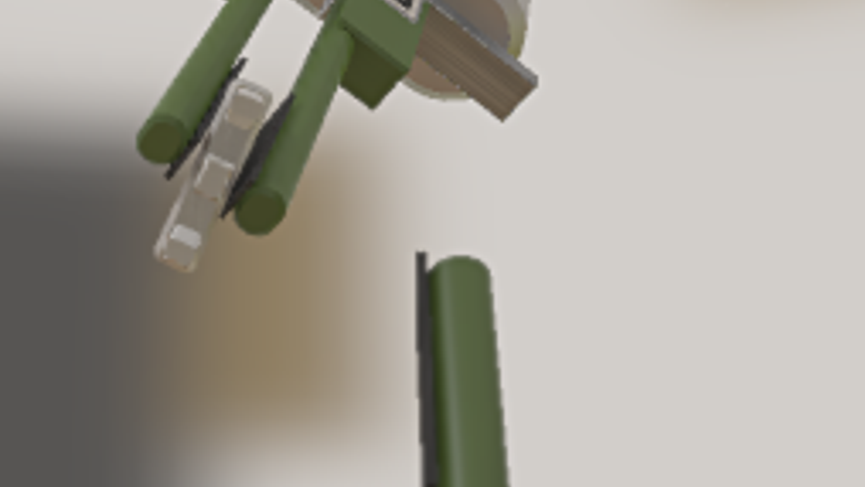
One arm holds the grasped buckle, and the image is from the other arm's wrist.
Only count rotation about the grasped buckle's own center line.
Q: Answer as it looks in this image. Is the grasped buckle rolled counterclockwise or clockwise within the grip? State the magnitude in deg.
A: counterclockwise, 12°
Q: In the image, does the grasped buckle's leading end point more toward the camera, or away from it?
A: toward
